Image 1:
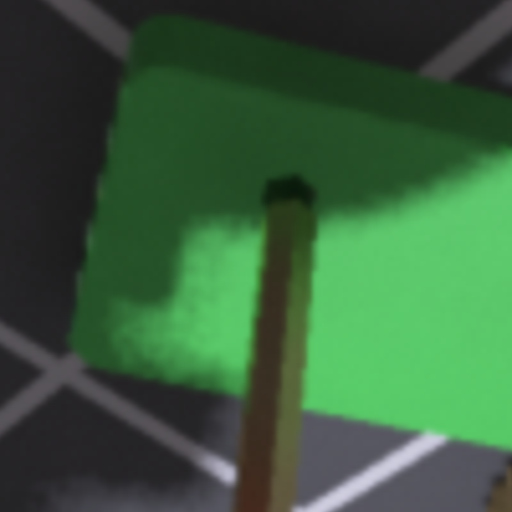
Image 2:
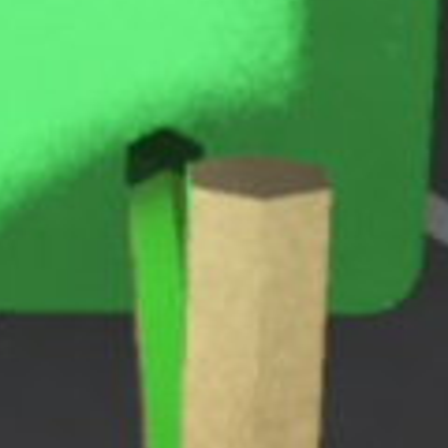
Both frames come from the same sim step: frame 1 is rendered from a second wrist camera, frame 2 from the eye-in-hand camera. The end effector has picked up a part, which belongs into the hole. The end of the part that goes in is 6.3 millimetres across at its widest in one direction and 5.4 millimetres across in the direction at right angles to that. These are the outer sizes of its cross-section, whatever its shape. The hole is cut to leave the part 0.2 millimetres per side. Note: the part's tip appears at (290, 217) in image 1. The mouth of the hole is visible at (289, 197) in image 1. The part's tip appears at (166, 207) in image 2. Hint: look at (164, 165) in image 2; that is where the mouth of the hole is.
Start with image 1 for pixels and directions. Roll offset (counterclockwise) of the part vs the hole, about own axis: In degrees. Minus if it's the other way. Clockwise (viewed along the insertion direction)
-1
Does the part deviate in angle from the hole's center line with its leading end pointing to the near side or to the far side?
near side
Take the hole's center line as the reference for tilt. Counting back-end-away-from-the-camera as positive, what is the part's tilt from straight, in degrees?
5 degrees
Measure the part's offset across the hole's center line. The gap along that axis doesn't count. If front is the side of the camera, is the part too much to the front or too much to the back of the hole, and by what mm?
Too much to the front, 1.3 mm.
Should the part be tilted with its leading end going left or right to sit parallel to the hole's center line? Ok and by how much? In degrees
3 degrees left
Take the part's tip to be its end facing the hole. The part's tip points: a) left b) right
b
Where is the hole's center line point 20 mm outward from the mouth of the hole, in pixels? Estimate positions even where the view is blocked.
(285, 324)
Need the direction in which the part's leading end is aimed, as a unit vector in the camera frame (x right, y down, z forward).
[0.06, -0.83, 0.55]
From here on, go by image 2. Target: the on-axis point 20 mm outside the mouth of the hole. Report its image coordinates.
(166, 279)
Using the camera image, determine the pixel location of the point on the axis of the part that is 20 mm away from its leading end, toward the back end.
(177, 302)
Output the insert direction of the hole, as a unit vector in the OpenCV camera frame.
[-0.07, -0.40, 0.91]
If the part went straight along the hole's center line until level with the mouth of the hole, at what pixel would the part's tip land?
(166, 181)
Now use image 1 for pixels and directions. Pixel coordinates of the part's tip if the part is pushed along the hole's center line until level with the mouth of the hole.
(290, 188)
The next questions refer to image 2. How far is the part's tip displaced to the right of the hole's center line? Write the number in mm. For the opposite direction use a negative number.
0.1
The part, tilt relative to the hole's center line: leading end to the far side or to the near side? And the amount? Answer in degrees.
5 degrees to the far side
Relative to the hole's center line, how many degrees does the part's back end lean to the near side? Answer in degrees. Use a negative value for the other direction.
5
